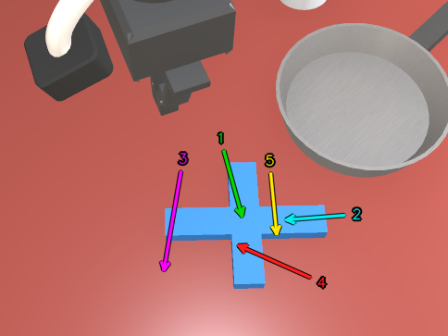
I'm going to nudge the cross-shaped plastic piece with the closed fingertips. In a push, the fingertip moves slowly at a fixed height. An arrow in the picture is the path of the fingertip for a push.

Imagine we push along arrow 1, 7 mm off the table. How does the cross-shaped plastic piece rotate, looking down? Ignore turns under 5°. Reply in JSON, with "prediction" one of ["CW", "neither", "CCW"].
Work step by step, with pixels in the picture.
The push goes from [223, 150] to [241, 215].
In the picture, it goes mostly down.
The center of mass is at [245, 223].
The push's line passes through the center of mass.
Pushing down, through the center of mass, slides it with almost no turn.
Answer: {"prediction": "neither"}
